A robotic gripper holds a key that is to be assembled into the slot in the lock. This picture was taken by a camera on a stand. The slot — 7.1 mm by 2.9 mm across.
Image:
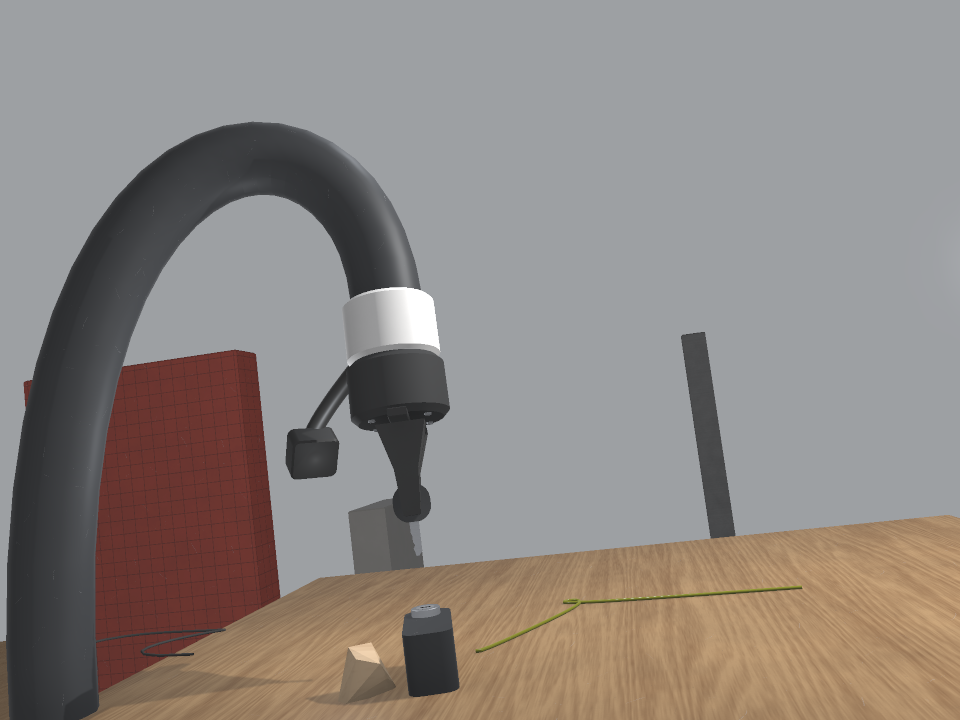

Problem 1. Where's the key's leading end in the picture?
[418, 555]

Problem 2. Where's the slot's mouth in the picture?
[425, 607]

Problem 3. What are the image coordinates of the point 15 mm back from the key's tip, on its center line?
[415, 533]

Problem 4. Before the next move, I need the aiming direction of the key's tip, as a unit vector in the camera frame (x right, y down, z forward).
[0.14, 0.95, -0.26]

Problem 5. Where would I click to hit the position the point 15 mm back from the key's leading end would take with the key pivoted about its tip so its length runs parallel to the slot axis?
[415, 533]

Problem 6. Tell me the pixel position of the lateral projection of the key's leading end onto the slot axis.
[419, 556]

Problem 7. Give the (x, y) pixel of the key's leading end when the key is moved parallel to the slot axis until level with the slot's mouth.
[424, 606]

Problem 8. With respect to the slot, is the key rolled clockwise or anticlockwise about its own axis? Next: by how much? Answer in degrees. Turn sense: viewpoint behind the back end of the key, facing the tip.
Unclear from this view: somewhere between 23° clockwise and 26° anticlockwise. A closer look or another angle would help.

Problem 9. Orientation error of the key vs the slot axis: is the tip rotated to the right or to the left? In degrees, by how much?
0°

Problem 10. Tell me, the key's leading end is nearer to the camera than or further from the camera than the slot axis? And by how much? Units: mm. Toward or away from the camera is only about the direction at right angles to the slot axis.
Unclear from this view: probably between 9.0 mm nearer and 6.0 mm further. A closer look or another angle would help.
